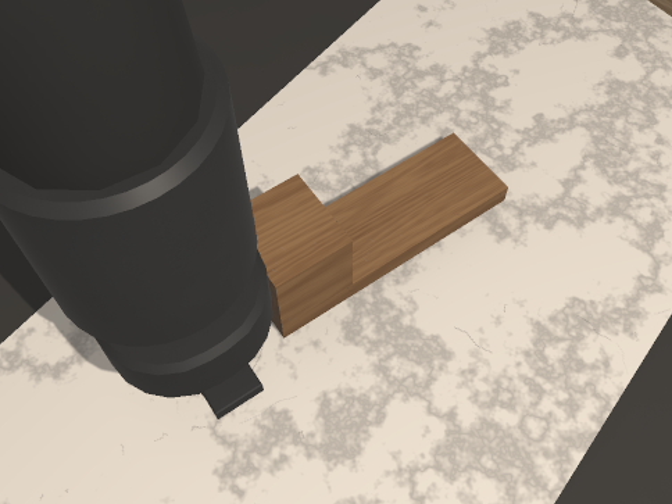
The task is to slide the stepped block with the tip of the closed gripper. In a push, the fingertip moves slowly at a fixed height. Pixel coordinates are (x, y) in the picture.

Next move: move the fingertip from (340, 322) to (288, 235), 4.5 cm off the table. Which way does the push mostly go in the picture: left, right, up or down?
up

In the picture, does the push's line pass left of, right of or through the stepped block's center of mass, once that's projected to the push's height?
Left of it

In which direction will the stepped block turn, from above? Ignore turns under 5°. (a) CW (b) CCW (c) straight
a
